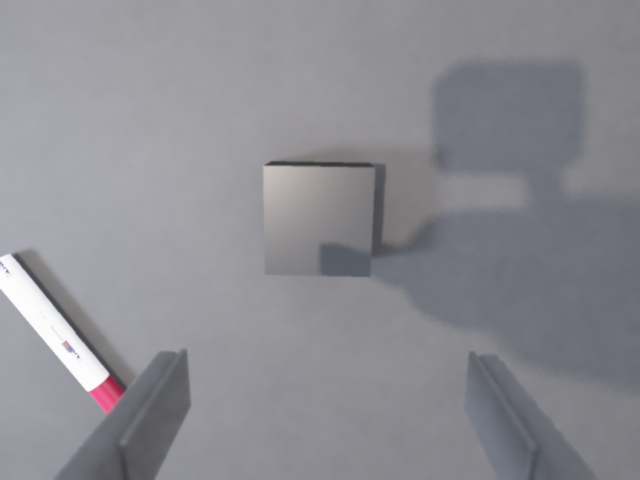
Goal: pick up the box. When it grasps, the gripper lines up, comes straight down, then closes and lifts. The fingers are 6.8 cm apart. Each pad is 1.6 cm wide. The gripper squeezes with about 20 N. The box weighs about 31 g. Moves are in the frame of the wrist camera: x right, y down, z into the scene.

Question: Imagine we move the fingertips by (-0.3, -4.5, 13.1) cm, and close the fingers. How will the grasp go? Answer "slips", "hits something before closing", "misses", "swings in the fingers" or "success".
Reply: misses

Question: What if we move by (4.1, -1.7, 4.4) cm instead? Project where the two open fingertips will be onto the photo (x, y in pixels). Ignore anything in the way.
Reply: (345, 287) and (544, 289)

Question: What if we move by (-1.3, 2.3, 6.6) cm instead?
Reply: (205, 385) and (378, 387)
